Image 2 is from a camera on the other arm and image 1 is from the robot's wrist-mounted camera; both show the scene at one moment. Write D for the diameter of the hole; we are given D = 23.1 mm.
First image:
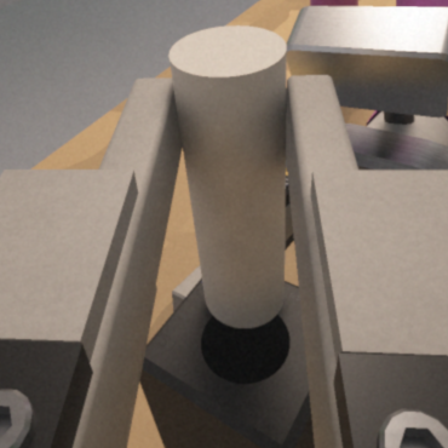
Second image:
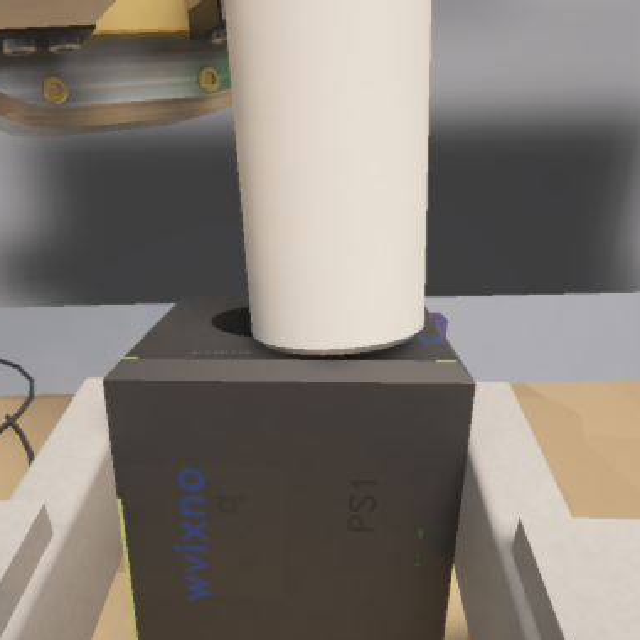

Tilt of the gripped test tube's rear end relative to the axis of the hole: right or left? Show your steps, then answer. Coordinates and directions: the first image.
Tip at (244, 294)
50 mm back along its center line: (234, 153)
If it were straight, that would be at (224, 148)
The difference has a component of 9.4 px right
At about 4.48 px/mm, that's 9.4 / 4.48 = 2.1 mm
Its rear end leans asin(2.1 / 50) = 2° that way, so its tip points left
Answer: right
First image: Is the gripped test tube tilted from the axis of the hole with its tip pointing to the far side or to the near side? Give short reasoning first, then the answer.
Tip at (244, 294)
50 mm back along its center line: (234, 153)
If it were straight, that would be at (224, 148)
The difference has a component of 6.0 px to the near side
At about 2.55 px/mm, that's 6.0 / 2.55 = 2.4 mm
Its rear end leans asin(2.4 / 50) = 3° that way, so its tip points to the far side
Answer: far side
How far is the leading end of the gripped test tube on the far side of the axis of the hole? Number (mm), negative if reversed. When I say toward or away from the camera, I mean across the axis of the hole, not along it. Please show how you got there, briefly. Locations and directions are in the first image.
The first image: tip at (244, 294), hole at (244, 339)
The second image: tip at (336, 334), hole at (287, 319)
Let g be the gap along the axis, d the offset away from the first image's camera, and s the offset to the right in the first image
s ≈ 1.6 mm
In the first image it looks 11.7 mm out along the axis: 0.56 g + 0.83 d - 0.01 s = 11.7
In the second image it looks -2.0 mm out along the axis: 0.97 g - 0.18 d - 0.13 s = -2.0
Solving: g = 0.7 mm, d = 13.7 mm
Answer: 13.7
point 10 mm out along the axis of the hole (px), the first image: (241, 315)
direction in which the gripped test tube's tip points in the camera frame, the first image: [0.09, 0.82, 0.57]
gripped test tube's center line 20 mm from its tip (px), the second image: (331, 170)
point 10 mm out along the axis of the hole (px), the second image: (287, 250)
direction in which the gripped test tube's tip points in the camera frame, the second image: [0.08, 0.91, 0.40]
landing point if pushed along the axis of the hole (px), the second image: (336, 339)
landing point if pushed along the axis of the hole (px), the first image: (244, 295)
